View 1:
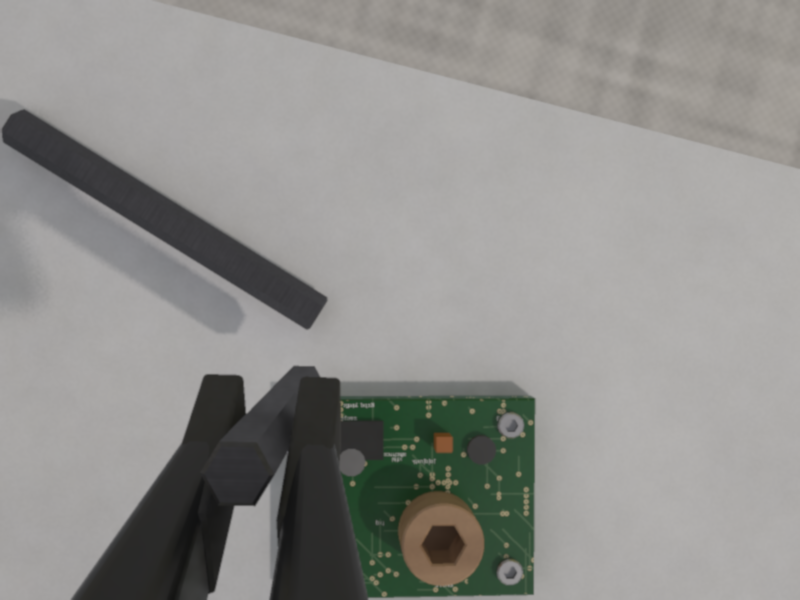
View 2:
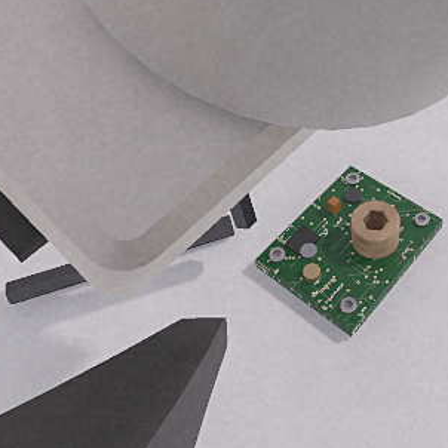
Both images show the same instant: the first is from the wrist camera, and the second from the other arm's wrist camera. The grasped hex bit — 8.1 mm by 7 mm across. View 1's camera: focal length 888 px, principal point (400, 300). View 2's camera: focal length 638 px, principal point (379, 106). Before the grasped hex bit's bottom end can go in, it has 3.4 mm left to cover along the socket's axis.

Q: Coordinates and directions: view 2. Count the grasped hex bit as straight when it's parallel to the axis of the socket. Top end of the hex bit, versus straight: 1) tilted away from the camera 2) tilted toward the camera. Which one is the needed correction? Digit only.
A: 1

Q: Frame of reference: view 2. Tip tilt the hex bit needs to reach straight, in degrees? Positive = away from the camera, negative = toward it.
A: -3.3°
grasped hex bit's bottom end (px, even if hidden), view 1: (303, 383)
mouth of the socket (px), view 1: (443, 545)
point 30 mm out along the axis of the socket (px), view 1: (464, 598)
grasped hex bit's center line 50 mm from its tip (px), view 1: (267, 433)
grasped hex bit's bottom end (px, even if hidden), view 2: (245, 220)
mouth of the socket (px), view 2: (375, 219)
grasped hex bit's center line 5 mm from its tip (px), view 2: (242, 211)
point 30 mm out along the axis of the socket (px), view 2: (373, 160)
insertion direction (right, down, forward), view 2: [0.01, 0.71, 0.70]
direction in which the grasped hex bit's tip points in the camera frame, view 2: [0.02, 0.67, 0.74]
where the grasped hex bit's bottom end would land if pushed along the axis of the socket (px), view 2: (247, 226)
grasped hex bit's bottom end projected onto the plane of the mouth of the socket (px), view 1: (304, 382)

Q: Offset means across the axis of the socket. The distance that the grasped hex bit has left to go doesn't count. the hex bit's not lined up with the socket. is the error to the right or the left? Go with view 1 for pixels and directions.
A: to the left

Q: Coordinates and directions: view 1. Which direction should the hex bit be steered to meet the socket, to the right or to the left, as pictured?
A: It should be steered to the right.
